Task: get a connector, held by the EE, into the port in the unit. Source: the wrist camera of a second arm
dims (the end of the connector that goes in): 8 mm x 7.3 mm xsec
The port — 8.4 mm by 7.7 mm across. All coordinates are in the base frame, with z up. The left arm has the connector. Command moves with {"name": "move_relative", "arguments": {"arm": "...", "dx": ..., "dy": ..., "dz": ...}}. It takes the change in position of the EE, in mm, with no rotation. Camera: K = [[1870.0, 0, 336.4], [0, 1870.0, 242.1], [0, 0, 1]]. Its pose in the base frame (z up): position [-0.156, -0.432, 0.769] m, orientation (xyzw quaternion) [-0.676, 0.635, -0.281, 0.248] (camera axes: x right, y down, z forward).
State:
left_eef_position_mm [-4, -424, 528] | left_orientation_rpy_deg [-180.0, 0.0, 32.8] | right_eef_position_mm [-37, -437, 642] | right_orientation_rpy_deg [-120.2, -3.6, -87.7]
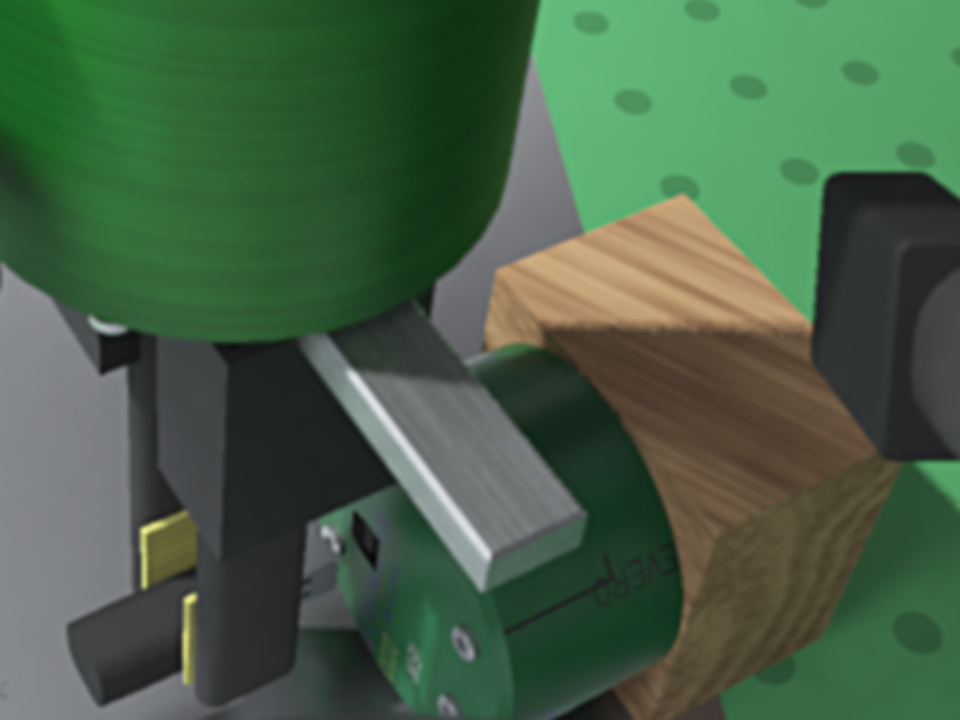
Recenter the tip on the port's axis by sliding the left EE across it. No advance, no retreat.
{"name": "move_relative", "arguments": {"arm": "left", "dx": 0, "dy": 0, "dz": 0}}
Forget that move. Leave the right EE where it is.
{"name": "move_relative", "arguments": {"arm": "right", "dx": 0, "dy": 0, "dz": 0}}
